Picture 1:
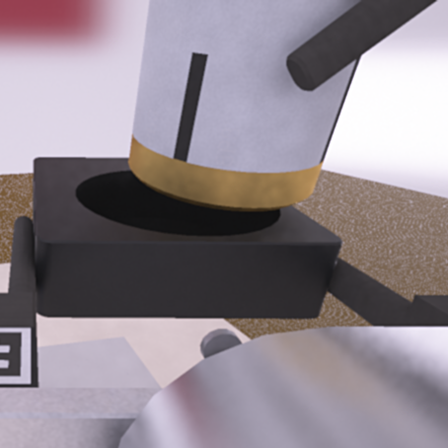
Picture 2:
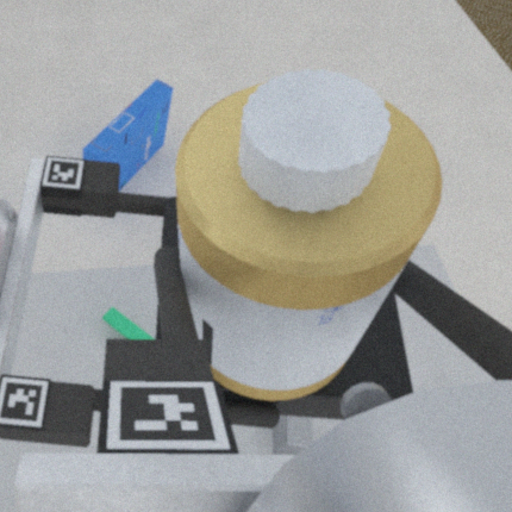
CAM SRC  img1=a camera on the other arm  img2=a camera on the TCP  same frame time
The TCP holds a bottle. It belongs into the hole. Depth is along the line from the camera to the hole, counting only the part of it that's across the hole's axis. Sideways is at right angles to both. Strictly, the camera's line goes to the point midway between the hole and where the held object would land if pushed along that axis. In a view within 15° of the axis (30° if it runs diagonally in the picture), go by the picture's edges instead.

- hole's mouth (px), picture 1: (172,196)
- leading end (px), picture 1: (215,174)
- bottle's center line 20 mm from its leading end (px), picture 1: (229,111)
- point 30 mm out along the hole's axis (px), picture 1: (187,98)
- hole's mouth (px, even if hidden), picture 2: (255,297)
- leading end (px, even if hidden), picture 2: (265,322)
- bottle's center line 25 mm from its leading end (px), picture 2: (274,286)
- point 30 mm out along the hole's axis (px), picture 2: (274,252)
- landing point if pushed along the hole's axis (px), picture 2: (261,331)
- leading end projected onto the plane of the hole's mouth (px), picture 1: (211,195)
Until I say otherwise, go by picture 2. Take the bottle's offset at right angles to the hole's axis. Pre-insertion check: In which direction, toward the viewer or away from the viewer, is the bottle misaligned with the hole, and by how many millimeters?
Toward the viewer, 11 mm
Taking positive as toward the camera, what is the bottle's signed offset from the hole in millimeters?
+11 mm
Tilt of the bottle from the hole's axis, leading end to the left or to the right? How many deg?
5° right
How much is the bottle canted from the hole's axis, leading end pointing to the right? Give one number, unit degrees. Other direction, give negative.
5
